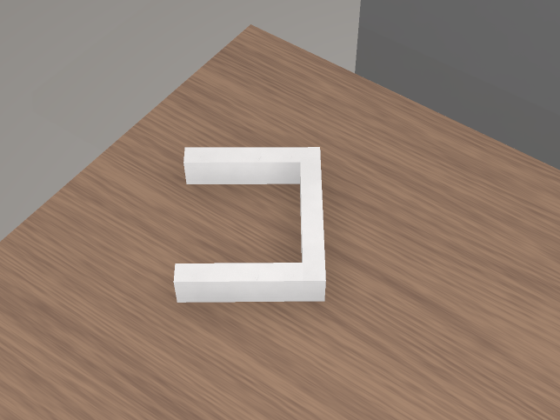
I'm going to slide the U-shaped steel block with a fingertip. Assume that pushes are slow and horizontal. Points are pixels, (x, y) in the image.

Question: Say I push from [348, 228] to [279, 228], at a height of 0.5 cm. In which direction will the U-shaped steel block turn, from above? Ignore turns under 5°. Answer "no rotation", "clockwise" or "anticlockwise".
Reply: no rotation
